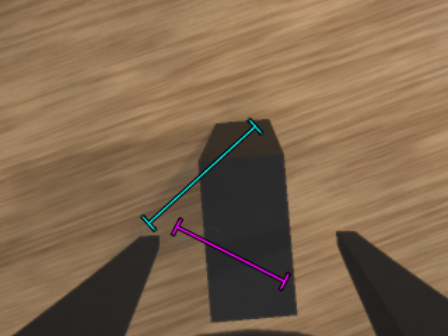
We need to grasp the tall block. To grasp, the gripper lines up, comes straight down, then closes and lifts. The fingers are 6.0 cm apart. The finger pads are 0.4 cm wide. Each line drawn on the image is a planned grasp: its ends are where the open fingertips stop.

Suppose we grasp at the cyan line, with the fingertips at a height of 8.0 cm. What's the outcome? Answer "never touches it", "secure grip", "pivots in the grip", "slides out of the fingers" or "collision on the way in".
slides out of the fingers
